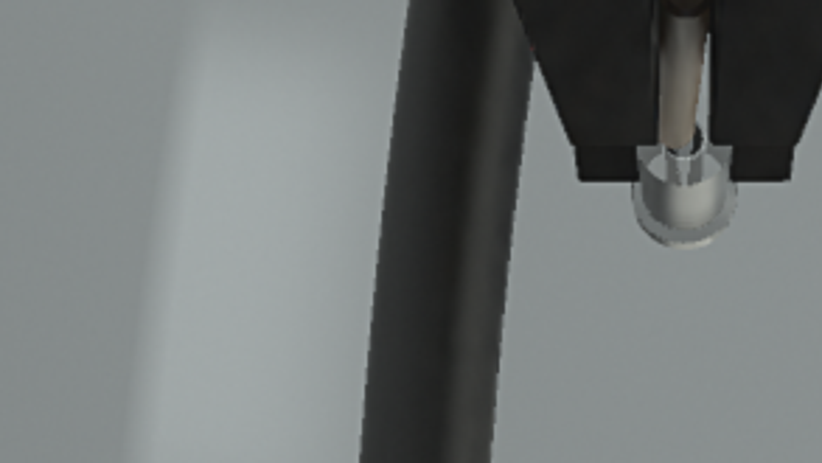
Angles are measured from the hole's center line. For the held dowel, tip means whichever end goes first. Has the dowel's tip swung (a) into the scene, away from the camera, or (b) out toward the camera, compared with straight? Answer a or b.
a

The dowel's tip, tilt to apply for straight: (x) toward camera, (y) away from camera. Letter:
x

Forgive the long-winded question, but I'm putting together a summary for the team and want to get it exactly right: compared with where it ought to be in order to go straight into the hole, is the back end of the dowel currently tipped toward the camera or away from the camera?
Toward

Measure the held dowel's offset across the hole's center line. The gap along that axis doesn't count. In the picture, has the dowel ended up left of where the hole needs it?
Yes

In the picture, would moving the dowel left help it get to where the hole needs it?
No

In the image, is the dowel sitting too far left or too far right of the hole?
Left
